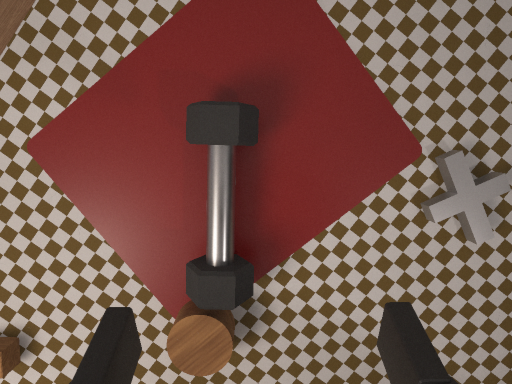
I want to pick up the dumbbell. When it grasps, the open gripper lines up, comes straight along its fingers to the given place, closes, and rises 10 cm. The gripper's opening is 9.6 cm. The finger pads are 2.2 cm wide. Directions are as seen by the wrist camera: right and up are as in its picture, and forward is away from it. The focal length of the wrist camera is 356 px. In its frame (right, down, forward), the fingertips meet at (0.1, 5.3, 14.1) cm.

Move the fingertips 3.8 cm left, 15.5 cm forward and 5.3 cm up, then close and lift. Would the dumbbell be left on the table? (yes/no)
no

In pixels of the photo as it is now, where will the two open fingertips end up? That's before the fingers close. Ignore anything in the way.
(153, 194) and (268, 191)

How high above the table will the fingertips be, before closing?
2.8 cm
